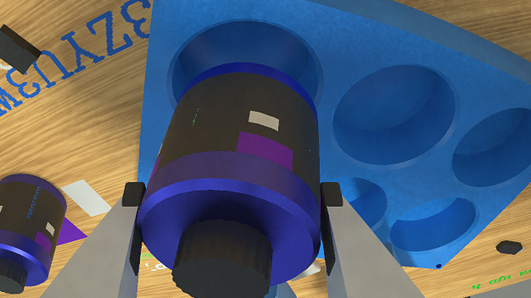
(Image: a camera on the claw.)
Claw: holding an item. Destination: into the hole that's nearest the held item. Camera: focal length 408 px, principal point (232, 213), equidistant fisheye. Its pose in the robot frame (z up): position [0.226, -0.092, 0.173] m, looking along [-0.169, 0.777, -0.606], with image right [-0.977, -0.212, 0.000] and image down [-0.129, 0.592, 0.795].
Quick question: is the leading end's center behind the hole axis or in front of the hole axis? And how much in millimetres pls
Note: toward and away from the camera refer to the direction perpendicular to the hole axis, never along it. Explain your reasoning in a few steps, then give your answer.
Leading end at (247, 120), hole at (245, 89)
Gap along the axis ≈ 15.1 mm
Pushed straight in, it lands at (246, 97)
Its miss has a component of 8.0 px away from the viewer
Scale that way ≈ 1.95 px/mm
Offset = 8.0 / 1.95 = 4.1 mm
=> 4.1 mm behind

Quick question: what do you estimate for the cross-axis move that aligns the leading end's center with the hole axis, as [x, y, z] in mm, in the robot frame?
[1.2, -3.9, 0.0]

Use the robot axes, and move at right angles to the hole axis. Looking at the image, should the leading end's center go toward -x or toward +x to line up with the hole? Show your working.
Move to the right ≈ -0.2 mm, along [-0.96, -0.27, 0.00]
Move away from the viewer ≈ -4.1 mm, along [-0.27, 0.96, 0.00]
x: -0.2 × -0.96 + -4.1 × -0.27 = 1.3 mm
=> +x

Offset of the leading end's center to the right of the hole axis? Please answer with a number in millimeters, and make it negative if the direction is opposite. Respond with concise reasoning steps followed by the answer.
Leading end at (247, 120), hole at (245, 89)
Gap along the axis ≈ 15.1 mm
Pushed straight in, it lands at (246, 97)
Its miss has a component of 0.4 px to the right
Scale that way ≈ 2.45 px/mm
Offset = 0.4 / 2.45 = 0.2 mm
=> 0.2

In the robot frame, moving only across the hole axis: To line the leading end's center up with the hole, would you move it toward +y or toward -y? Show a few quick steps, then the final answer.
Move to the right ≈ -0.2 mm, along [-0.96, -0.27, 0.00]
Move away from the viewer ≈ -4.1 mm, along [-0.27, 0.96, 0.00]
y: -0.2 × -0.27 + -4.1 × 0.96 = -3.9 mm
=> -y

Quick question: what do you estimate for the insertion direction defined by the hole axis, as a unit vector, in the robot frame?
[0.00, 0.00, -1.00]

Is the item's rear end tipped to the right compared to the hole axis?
no

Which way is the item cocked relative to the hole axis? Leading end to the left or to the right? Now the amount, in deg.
7° right
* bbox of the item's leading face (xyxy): [183, 64, 312, 166]
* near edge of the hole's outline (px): (242, 23)
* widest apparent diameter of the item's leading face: 130 px
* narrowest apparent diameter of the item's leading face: 101 px
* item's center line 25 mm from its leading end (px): (239, 165)
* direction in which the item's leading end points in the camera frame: [0.13, -0.78, 0.61]
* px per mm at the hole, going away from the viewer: 2.0
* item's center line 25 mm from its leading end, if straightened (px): (248, 166)
